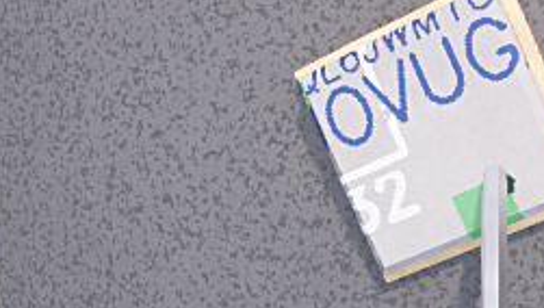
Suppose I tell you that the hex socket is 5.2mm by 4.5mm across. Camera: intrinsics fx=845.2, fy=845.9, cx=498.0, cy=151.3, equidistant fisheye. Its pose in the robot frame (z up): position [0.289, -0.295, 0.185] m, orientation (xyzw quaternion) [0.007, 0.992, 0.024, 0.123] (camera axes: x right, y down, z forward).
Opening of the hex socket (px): (503,184)
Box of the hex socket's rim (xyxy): [491, 172, 515, 197]
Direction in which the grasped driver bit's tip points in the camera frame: [0.00, -0.62, 0.78]
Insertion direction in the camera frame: [0.21, -0.13, 0.97]
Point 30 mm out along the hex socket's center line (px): (464,216)
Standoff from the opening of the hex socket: 1.5 mm
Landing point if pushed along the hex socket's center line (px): (496,170)

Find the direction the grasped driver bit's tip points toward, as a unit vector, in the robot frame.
[0.19, -0.59, -0.79]

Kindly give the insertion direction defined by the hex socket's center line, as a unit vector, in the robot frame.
[0.03, -0.08, -1.00]

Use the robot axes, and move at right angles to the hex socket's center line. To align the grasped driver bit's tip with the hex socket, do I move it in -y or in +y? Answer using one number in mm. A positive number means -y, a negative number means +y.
-2.8

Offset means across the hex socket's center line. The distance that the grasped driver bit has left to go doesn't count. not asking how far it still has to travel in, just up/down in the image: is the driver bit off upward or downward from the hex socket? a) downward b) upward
b

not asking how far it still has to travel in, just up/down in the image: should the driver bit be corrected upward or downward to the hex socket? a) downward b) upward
a

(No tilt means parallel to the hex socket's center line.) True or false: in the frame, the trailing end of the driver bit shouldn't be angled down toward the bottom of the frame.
True

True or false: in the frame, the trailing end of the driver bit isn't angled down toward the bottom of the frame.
False

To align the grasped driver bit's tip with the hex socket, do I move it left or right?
Right

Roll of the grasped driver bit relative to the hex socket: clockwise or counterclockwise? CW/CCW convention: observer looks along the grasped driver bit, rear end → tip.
Clockwise

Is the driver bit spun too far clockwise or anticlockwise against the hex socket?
clockwise

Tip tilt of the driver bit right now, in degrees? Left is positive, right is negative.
+10°
